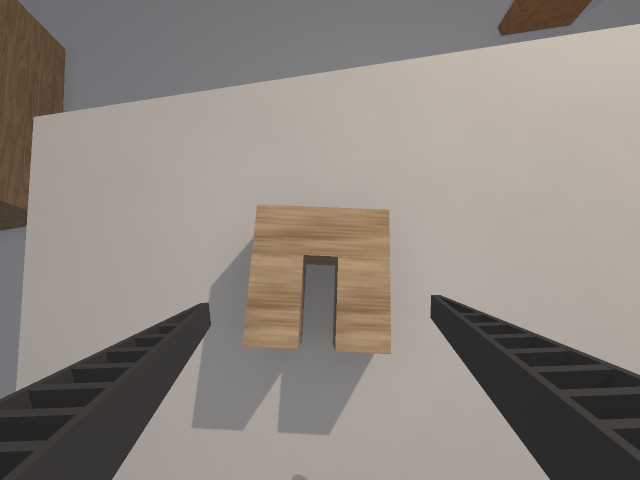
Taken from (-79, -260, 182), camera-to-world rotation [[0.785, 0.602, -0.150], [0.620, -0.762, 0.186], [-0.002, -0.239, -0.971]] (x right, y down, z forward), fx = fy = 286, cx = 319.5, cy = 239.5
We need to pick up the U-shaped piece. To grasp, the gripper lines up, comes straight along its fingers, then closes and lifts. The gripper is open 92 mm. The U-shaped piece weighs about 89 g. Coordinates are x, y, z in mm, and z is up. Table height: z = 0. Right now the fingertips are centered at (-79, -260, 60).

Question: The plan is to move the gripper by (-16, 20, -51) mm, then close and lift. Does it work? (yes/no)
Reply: yes
